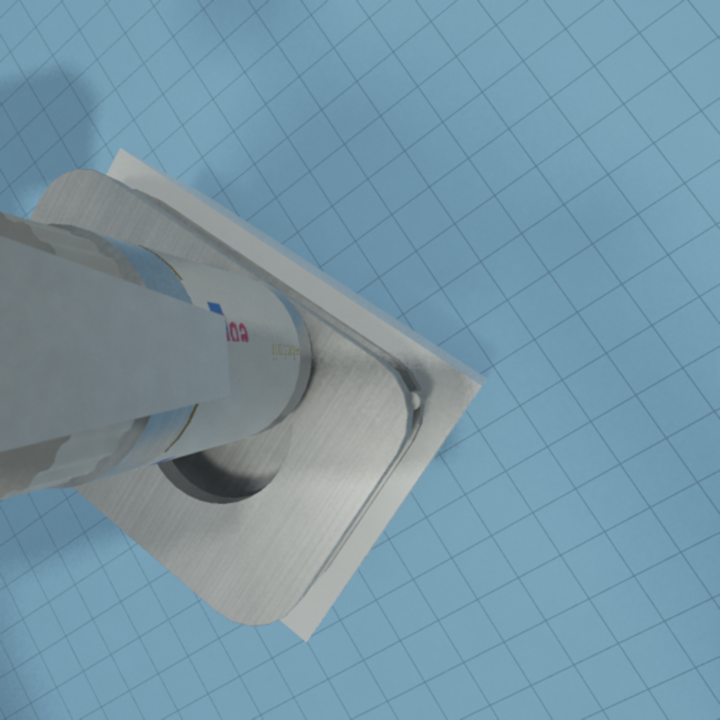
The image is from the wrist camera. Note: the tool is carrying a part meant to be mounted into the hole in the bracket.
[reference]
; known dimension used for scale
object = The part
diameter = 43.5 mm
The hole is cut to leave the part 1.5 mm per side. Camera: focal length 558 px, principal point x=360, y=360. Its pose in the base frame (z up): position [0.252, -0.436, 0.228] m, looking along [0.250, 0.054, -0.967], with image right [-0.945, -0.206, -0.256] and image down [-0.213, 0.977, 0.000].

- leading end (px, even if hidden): x=240, y=357
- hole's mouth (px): x=216, y=422
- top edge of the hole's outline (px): x=208, y=341
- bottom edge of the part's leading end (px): x=248, y=428
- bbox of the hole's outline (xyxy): [145, 340, 292, 503]
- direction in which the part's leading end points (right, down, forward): [0.27, 0.00, 0.96]
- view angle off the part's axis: 28 deg
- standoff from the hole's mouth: 2 mm
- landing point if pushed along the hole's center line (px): x=243, y=357
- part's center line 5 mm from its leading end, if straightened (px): x=232, y=357

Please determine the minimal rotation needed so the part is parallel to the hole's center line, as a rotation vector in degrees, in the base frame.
[0, -1, 0]

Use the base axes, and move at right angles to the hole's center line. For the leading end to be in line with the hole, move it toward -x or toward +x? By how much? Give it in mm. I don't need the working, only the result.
4 mm +x

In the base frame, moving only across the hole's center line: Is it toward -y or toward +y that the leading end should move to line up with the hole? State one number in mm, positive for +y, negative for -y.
20

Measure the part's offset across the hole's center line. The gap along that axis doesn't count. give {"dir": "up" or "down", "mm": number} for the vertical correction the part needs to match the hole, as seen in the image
{"dir": "down", "mm": 17}

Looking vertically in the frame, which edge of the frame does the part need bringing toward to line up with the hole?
The bottom edge

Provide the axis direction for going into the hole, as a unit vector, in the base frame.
[0.00, 0.00, -1.00]

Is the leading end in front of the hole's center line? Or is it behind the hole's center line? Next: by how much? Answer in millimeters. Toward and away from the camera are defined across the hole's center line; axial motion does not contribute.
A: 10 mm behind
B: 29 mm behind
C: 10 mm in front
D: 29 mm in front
C
